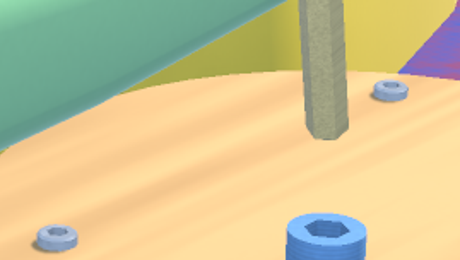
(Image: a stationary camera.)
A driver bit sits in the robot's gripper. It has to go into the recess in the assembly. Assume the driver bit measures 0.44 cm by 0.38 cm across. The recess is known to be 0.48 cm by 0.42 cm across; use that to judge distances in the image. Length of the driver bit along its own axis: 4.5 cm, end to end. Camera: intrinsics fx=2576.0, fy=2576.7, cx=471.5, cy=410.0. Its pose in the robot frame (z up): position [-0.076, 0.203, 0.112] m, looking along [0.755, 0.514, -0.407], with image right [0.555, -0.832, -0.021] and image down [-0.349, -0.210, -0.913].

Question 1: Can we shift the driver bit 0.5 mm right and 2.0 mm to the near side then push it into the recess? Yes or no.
No. Swing the driver bit's tail end 5° right and 17° to the far side, pivoting on its tip. Then make that move, and guide it straight in.
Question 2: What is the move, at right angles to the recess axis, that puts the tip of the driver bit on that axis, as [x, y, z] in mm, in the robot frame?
[-1.4, -1.6, -0.2]
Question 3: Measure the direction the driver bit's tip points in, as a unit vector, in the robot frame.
[0.29, 0.21, -0.93]
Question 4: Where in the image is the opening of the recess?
(327, 228)
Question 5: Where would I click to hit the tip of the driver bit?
(327, 129)
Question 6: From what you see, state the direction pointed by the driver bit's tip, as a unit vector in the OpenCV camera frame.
[0.00, 0.71, 0.71]
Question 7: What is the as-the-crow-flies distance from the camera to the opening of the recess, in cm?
26.4 cm
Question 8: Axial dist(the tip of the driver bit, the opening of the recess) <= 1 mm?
No
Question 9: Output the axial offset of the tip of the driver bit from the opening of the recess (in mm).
10.0 mm
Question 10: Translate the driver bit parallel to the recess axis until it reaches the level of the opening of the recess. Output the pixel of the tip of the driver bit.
(322, 220)
